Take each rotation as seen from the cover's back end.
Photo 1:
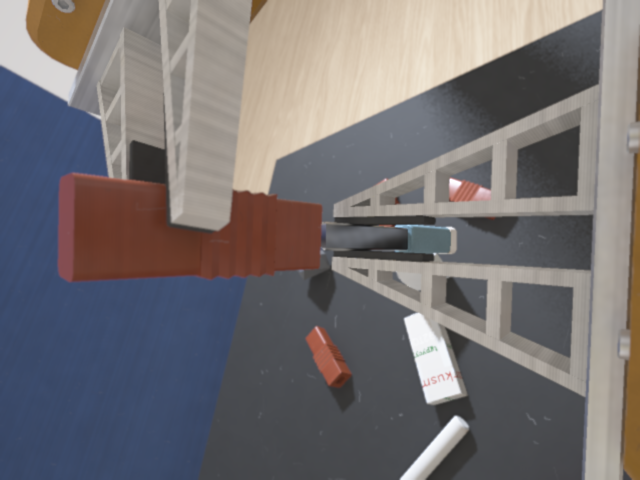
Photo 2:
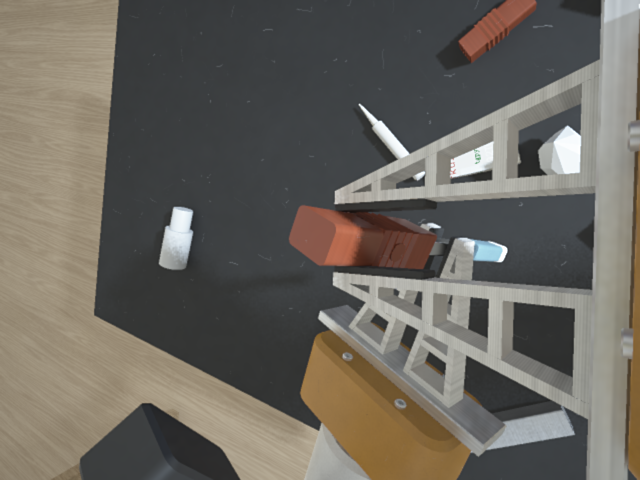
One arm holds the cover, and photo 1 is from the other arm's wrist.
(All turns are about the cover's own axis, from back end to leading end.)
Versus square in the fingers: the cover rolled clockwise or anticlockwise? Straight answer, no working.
clockwise
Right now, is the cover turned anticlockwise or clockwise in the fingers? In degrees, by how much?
24° clockwise
